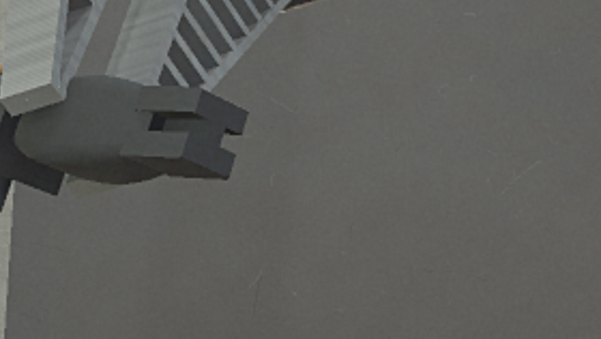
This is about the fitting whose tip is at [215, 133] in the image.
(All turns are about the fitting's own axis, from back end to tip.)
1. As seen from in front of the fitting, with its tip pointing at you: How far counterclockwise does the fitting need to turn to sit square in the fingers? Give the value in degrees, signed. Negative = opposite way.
-24.5
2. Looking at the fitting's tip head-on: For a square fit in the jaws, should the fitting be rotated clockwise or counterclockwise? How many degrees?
24.5° clockwise
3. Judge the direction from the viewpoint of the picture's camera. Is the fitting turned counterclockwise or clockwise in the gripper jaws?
counterclockwise
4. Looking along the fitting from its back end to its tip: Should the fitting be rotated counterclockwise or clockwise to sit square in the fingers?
counterclockwise
